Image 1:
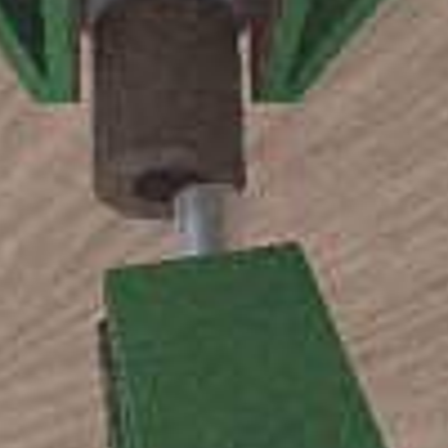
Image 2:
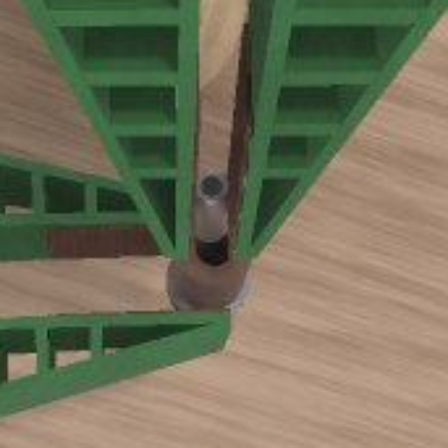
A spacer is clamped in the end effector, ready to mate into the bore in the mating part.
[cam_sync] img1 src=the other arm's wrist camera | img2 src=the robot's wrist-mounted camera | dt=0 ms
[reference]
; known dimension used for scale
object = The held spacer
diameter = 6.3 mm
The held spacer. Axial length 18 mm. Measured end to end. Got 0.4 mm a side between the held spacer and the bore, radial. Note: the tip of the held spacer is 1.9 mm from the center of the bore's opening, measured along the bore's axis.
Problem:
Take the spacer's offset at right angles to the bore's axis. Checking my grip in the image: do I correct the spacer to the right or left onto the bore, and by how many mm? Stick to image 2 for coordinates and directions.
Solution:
Right, 1.6 mm
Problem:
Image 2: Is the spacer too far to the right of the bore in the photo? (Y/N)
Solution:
N
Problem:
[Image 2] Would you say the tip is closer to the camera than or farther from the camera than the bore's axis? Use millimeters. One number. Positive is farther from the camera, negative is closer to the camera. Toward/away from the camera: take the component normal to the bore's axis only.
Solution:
3.2
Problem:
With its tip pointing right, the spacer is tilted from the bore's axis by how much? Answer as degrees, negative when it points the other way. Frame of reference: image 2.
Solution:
3
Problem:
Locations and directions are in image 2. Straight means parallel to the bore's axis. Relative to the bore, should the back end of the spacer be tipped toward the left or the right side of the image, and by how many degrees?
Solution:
Toward the right side, 3 degrees
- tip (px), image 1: (206, 199)
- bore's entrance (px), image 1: (169, 185)
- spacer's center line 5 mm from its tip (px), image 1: (209, 245)
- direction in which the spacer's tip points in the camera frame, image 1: [-0.03, -0.91, 0.41]
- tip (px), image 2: (209, 226)
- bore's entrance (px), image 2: (214, 247)
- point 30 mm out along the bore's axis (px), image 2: (227, 182)
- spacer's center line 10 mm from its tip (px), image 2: (210, 204)
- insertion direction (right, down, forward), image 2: [0.00, 0.19, 0.98]
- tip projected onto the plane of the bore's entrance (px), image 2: (209, 230)
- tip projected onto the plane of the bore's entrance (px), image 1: (205, 181)
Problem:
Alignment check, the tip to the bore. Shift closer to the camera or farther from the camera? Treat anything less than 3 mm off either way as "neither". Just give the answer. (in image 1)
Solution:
neither
